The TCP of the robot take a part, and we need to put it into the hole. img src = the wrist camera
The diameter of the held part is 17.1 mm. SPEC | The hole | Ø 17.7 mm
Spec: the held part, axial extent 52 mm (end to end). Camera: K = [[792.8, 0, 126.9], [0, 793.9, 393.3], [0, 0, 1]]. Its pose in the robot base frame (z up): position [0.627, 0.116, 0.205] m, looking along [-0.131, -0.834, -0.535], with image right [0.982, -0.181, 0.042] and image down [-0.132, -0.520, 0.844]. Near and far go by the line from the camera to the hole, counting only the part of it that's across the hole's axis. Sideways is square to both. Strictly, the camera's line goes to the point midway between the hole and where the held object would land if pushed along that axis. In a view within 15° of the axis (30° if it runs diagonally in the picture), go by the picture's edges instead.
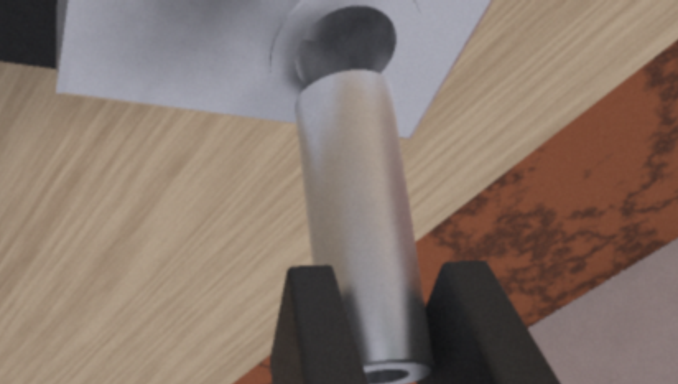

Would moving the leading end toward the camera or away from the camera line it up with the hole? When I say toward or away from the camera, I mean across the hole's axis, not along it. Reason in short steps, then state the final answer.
Leading end at x=342, y=100, hole at x=345, y=52
Gap along the axis ≈ 6.7 mm
Pushed straight in, it lands at x=335, y=77
Its miss has a component of 19.2 px away from the camera
Scale that way ≈ 4.5 px/mm
Offset = 19.2 / 4.5 = 4.3 mm
=> toward
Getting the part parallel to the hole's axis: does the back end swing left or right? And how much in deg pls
right, 7 degrees
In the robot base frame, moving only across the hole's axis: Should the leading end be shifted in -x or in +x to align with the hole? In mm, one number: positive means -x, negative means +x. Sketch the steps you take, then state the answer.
Move right ≈ 2.8 mm, along [0.96, 0.27, 0.00]
Move away from the camera ≈ -4.3 mm, along [0.27, -0.96, 0.00]
x: 2.8 × 0.96 + -4.3 × 0.27 = 1.5 mm
=> -1.5
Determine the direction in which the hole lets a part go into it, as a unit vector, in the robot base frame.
[0.00, 0.00, -1.00]
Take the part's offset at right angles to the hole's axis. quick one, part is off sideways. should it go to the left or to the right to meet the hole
to the right
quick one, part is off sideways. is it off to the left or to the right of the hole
to the left
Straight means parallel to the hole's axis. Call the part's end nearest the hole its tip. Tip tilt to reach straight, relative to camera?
16° away from the camera.
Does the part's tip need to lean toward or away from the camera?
It needs to lean away from the camera.
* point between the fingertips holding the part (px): x=372, y=315
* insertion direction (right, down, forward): [-0.04, -0.84, 0.54]
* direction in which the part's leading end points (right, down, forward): [-0.05, -0.97, 0.25]
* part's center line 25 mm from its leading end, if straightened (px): x=371, y=199
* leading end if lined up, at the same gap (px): x=352, y=76
